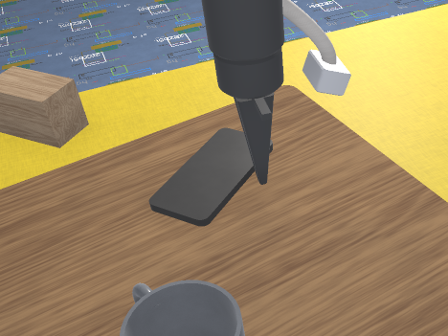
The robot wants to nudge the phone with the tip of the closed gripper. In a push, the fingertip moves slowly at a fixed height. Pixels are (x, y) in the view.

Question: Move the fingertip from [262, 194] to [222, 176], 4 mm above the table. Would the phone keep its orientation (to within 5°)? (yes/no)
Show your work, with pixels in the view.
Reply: In the view, it goes mostly left.
The center of mass is at [214, 172].
The push's line passes through the center of mass.
Pushing left, through the center of mass, slides it with almost no turn.
Answer: yes
